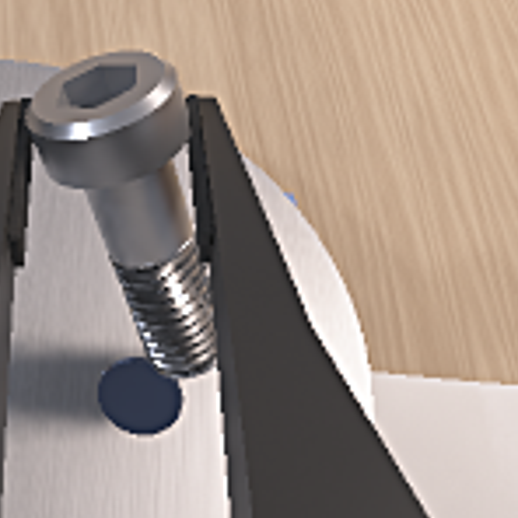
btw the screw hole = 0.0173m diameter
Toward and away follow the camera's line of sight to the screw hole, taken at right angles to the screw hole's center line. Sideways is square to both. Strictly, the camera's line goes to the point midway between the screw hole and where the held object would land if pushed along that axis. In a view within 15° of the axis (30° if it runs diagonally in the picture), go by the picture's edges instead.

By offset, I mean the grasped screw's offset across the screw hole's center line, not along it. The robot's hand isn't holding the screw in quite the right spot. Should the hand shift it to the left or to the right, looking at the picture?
It should shift it to the left.
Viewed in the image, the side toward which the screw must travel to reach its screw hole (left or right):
Left
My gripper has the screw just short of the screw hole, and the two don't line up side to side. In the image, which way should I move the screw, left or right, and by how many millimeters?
Left, 4.1 mm
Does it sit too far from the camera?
Yes.
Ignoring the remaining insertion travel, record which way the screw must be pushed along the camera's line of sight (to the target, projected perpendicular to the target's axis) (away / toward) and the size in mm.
Toward, 8.4 mm
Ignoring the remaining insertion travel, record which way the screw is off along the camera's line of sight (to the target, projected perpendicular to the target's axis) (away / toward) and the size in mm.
Away, 8.4 mm
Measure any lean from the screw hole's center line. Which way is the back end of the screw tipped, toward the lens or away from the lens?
Away from the lens
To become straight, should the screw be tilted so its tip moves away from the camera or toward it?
It should be tilted so its tip moves away from the camera.
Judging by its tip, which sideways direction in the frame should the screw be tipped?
Left
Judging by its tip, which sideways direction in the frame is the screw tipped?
Right
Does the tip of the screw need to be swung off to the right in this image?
No.
